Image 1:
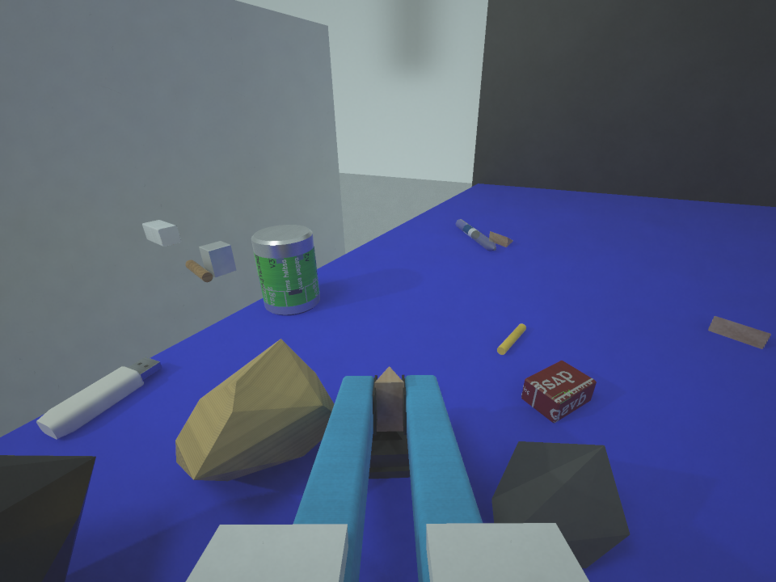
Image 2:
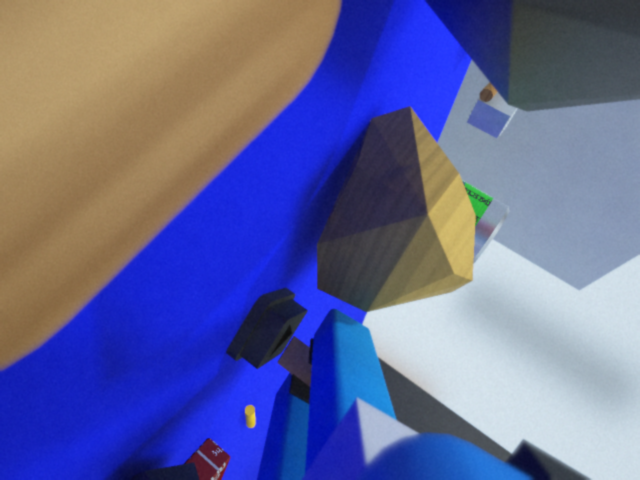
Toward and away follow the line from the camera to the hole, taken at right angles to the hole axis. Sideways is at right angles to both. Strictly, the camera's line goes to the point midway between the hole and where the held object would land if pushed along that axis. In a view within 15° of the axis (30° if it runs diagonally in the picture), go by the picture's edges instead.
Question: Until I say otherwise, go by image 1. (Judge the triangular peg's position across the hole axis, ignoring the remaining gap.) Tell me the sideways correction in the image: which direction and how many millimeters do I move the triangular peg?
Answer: Left, 2 mm

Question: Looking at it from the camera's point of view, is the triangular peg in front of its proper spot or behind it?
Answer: behind

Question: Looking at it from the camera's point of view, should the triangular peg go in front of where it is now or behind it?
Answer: front

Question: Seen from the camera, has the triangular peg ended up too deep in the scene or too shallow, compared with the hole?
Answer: Too deep
